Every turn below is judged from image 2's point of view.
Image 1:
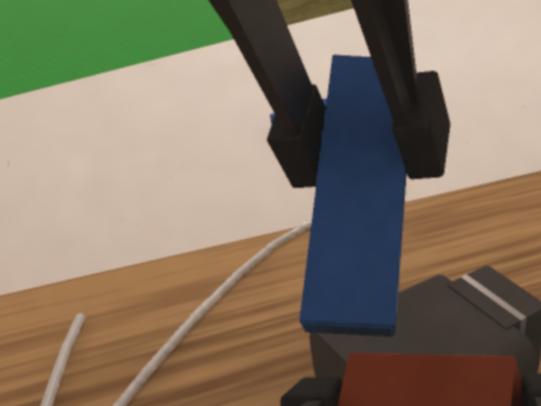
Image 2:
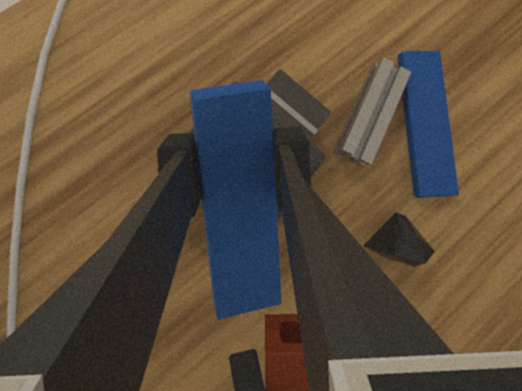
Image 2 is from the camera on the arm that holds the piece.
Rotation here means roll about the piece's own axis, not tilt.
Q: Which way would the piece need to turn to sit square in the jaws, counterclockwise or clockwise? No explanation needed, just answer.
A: clockwise
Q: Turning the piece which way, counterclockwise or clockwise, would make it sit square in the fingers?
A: clockwise
